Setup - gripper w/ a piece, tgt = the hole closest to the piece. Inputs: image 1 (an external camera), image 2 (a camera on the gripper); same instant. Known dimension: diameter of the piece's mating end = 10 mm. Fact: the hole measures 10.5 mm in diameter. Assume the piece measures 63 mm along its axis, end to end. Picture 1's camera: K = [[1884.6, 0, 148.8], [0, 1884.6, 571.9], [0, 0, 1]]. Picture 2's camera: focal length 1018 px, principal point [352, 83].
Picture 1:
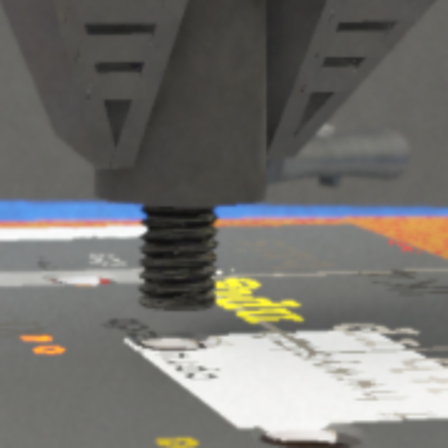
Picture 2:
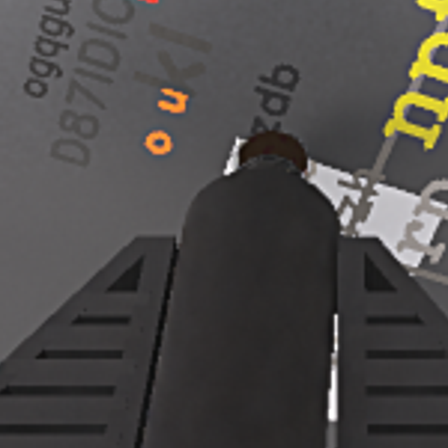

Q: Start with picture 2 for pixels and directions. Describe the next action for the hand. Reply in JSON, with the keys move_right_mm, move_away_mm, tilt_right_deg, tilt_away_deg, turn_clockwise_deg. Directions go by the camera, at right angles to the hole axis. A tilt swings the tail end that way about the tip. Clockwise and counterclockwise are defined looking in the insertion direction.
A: {"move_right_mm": -0.1, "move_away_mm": -0.1, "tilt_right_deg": 0, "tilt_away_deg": 0, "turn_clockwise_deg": 0}
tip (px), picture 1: [177, 304]
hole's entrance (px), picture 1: [175, 341]
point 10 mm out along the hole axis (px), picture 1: [176, 260]
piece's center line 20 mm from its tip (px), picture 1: [181, 139]
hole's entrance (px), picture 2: [271, 164]
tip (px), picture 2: [270, 181]
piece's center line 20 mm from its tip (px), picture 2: [259, 266]
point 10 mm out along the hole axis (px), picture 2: [266, 201]
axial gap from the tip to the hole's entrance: 4.6 mm
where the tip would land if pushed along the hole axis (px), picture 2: [272, 165]
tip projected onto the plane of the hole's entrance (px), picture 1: [176, 341]
